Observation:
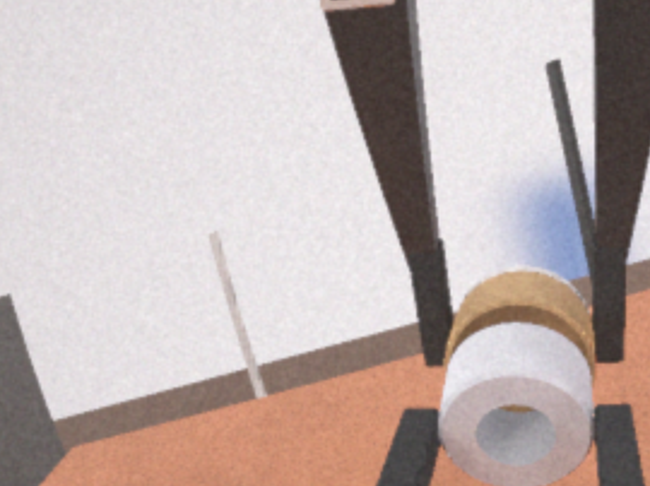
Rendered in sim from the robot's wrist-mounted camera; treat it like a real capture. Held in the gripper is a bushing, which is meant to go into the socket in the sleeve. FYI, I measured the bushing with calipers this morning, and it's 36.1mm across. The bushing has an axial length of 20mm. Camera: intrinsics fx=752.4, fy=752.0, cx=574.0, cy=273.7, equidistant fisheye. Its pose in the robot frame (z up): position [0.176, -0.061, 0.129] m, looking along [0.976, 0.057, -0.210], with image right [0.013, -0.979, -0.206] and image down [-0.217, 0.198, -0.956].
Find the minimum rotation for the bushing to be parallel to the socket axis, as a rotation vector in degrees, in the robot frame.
[0, 7, 1]

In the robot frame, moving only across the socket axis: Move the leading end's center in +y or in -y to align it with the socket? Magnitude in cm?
0.00 cm

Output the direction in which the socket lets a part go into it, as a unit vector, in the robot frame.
[0.99, 0.00, 0.16]

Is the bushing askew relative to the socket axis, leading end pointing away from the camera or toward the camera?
toward

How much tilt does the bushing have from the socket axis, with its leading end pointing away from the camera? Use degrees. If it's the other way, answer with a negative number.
-7
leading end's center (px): (518, 384)
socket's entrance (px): (519, 369)
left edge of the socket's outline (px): (450, 362)
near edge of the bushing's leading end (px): (524, 323)
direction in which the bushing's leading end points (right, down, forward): [-0.03, -0.47, 0.88]
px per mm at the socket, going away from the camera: 3.4
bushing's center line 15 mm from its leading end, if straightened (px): (515, 415)
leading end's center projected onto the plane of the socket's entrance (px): (520, 369)
